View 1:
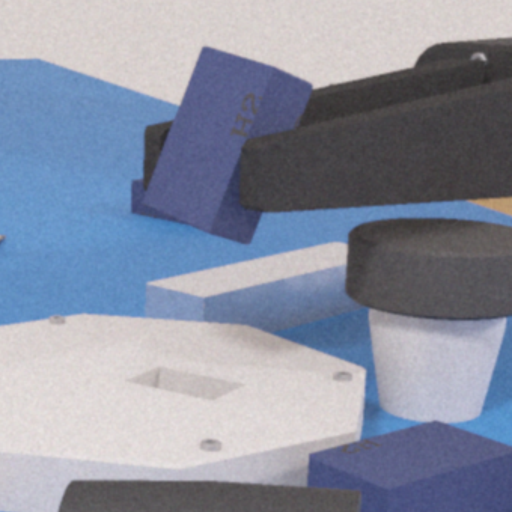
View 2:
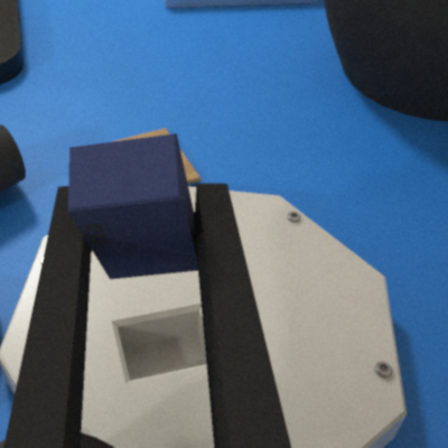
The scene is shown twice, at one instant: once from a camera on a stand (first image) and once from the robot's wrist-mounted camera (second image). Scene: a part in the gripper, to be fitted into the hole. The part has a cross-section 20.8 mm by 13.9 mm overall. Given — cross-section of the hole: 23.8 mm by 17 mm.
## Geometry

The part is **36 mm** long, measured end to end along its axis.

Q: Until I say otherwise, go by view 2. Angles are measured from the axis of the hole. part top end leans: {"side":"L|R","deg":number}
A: {"side":"L","deg":8}
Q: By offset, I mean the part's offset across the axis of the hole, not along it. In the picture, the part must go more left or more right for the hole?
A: More right
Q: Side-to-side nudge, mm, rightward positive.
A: 3 mm
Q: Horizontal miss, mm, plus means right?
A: -3 mm
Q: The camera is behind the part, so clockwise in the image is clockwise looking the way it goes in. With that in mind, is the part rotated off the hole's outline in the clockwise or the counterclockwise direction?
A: It's rotated off in the clockwise direction.
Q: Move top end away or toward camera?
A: away
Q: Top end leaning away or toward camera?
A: toward
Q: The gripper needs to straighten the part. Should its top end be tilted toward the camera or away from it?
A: away
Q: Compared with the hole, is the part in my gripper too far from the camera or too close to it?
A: It's too far from the camera.
